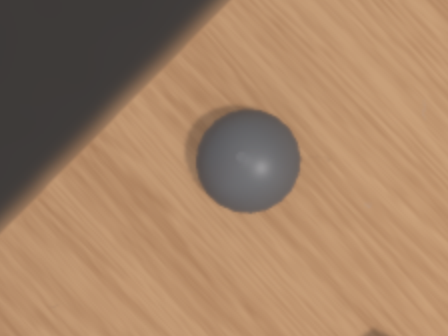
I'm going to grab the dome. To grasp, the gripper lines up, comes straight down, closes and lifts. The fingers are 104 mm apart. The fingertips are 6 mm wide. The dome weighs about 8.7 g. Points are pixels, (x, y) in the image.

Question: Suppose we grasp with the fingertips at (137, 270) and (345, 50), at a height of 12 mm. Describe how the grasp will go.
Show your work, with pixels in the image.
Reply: Way in: clear.
The fingers overlap it by 7 mm from their tips.
They meet a corner or a slope.
That's too steep for friction to hold.
Answer: It slips out of the fingers as they lift.
